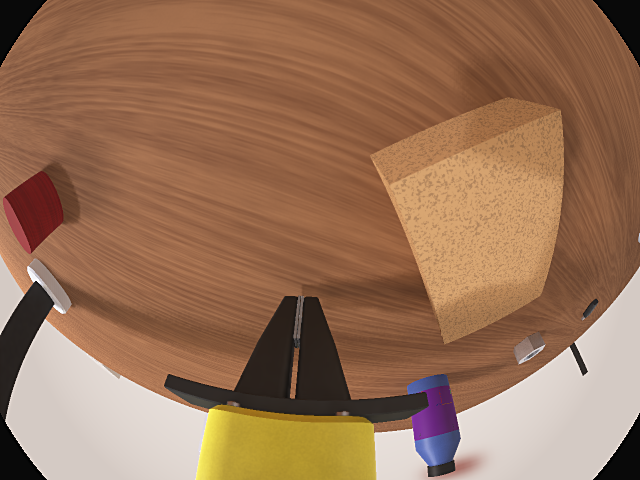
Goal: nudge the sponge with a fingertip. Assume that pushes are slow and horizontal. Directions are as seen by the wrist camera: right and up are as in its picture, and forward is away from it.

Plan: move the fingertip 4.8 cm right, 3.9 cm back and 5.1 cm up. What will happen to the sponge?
It slides, and turns clockwise by about 30° (seen from above).
